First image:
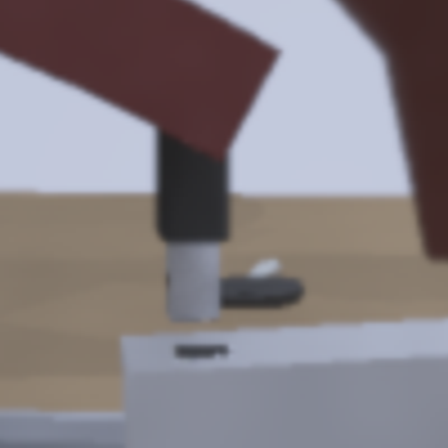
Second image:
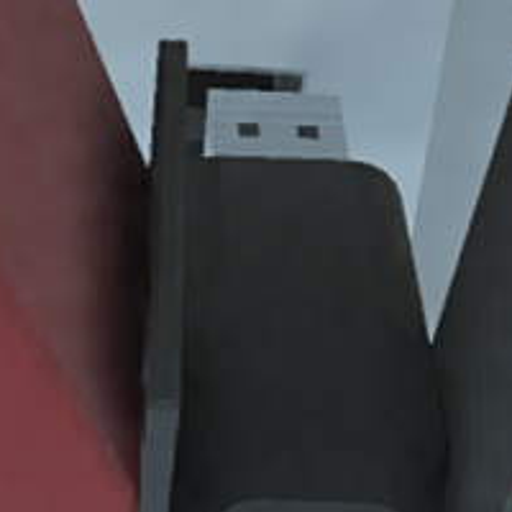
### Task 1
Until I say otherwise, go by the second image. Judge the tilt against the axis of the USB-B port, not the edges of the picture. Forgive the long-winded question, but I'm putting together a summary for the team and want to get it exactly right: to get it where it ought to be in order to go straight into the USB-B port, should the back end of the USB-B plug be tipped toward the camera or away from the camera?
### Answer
Toward
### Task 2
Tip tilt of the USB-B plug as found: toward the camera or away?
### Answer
As found, the tip is tilted 2° toward the camera.
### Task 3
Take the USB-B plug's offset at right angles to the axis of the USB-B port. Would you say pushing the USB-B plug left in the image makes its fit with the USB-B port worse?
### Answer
No
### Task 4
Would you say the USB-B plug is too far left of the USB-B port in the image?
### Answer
No
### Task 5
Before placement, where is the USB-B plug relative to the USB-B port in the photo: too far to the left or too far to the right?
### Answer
It's too far to the right.
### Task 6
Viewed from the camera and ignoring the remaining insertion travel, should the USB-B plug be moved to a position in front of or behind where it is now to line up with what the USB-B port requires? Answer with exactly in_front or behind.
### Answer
behind
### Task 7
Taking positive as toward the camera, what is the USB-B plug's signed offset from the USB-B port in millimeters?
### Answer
+1 mm
